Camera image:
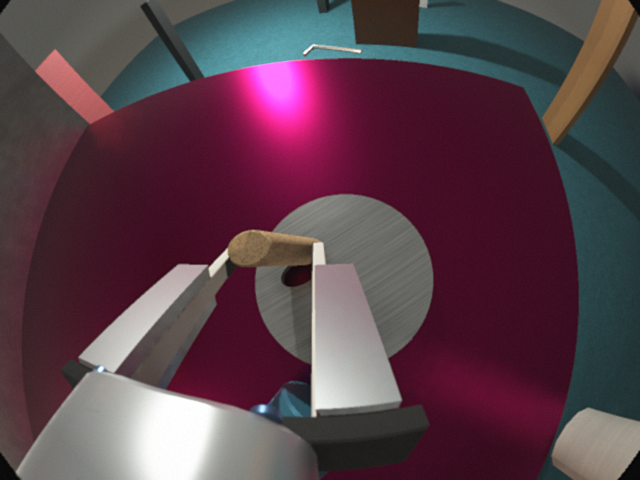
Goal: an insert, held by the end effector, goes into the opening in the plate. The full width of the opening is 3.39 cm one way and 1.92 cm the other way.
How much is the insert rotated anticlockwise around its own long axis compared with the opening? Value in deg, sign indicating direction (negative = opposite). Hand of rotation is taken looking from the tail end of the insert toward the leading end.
-27

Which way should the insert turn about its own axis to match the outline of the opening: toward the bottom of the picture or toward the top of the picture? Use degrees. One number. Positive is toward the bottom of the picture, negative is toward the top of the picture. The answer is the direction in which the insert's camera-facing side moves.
-27

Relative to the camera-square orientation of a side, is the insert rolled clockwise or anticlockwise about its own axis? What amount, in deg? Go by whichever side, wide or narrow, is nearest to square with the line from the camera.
anticlockwise, 10°

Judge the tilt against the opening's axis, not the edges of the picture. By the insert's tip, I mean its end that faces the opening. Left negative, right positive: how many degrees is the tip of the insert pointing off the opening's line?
18°

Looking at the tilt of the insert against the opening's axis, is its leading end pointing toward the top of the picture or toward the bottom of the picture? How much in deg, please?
up, 13°

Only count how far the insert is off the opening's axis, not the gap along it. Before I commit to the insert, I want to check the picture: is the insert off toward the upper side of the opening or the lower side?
It's off toward the upper side in the picture.

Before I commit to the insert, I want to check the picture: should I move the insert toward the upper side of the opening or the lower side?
Move it toward the lower side in the picture.
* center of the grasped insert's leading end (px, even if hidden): (304, 251)
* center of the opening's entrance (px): (301, 271)
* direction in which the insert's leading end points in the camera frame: [0.47, 0.09, 0.88]
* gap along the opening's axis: 8.3 mm
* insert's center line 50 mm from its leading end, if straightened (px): (282, 226)
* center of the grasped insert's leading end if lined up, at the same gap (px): (298, 268)
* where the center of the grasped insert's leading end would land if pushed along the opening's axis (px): (306, 254)
